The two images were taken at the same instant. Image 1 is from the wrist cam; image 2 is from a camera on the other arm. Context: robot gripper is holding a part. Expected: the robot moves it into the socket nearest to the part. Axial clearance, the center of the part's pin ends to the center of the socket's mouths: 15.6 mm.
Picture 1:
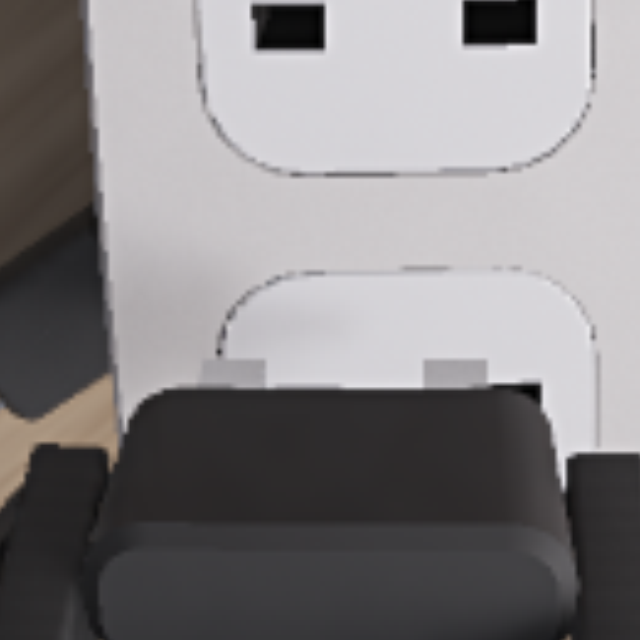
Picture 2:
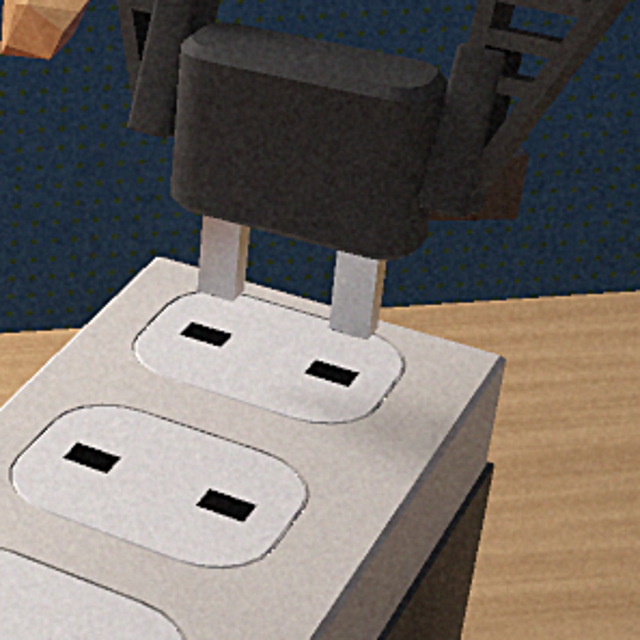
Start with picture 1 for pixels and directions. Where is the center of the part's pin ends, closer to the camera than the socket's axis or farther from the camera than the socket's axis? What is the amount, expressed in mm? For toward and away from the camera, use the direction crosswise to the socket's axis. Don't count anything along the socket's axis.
10.7 mm closer
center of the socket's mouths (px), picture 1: [408, 406]
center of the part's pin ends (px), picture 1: [344, 375]
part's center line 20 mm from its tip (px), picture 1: [338, 468]
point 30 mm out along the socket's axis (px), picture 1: [400, 542]
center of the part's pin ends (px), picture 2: [285, 312]
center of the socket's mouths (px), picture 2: [267, 353]
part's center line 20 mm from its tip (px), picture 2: [296, 199]
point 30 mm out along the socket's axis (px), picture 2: [288, 195]
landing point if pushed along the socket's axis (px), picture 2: [274, 394]
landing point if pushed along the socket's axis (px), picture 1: [353, 315]
